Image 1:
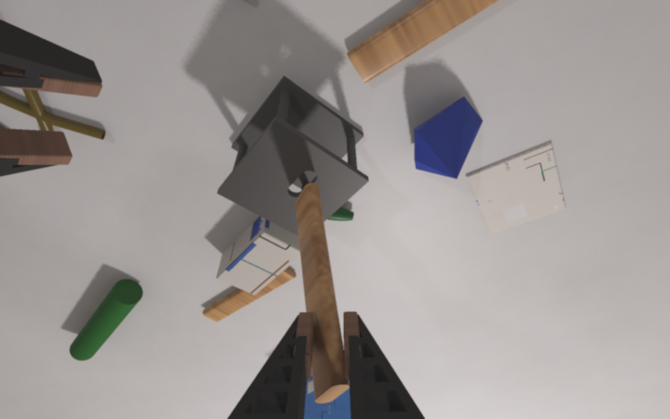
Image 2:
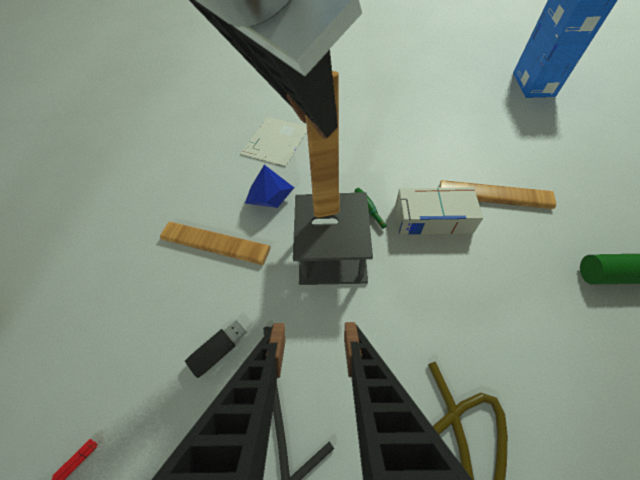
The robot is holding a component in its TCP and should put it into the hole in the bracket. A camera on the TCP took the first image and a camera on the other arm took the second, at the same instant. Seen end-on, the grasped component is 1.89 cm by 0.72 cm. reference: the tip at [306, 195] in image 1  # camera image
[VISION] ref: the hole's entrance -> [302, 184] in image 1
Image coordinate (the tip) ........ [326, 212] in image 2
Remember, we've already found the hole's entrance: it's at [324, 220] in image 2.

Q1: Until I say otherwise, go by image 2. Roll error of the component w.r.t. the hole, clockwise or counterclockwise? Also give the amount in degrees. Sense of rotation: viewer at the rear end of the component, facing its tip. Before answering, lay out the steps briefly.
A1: Across its tip, its midline runs from [314, 214] to [338, 209]
Matched to the hole, that would run from [314, 212] to [339, 211]
So it's rolled about 13° counterclockwise
Final answer: counterclockwise, 13°

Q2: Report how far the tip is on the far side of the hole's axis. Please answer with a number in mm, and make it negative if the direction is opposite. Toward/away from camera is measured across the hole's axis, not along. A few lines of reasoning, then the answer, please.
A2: Image 2: tip at [326, 212], hole at [324, 220]
Image 1: tip at [306, 195], hole at [302, 184]
Let g be the gap along the axis, d the offset away from image 2's camera, and s the offset to the right in image 2
s ≈ 1.6 mm
In image 2 it looks 5.9 mm out along the axis: 0.57 g + 0.82 d = 5.9
In image 1 it looks 2.7 mm across the axis (right is positive): 0.86 d - 0.51 s = 2.7
Solving: g = 4.5 mm, d = 4.1 mm
Final answer: +4.1

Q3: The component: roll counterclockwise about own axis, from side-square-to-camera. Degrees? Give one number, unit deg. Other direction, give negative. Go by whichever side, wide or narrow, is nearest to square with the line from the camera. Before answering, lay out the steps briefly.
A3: Across its tip, its midline runs from [314, 214] to [338, 209]
Square to the camera, that would run from [314, 212] to [339, 211]
So it's rolled about 12° counterclockwise
Final answer: +12

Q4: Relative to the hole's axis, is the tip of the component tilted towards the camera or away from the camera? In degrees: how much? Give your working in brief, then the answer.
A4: Tip at [326, 212]
50 mm back along its center line: [324, 154]
If it were straight, that would be at [324, 163]
The difference has a component of 9.7 px away from the camera
At about 1.19 px/mm, that's 9.7 / 1.19 = 8.2 mm
Its rear end leans asin(8.2 / 50) = 9° that way, so its tip points towards the camera
Final answer: towards, 9°

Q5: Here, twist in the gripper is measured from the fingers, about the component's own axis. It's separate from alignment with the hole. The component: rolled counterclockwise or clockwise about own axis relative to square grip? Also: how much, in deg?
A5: clockwise, 27°

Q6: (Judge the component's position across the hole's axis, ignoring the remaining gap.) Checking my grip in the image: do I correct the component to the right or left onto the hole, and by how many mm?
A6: Left, 1.6 mm
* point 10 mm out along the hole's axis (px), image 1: [301, 197]
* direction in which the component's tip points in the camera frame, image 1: [-0.14, -0.74, 0.65]
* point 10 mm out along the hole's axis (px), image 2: [324, 212]
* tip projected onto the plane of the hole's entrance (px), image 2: [326, 215]
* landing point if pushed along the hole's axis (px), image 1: [307, 189]

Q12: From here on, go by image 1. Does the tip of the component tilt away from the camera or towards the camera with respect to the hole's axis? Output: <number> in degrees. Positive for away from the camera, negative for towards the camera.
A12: -5

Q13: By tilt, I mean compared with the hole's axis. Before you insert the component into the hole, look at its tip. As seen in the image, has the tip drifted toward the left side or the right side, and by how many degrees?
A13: The left side, 8 degrees

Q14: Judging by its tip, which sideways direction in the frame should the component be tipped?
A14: Right
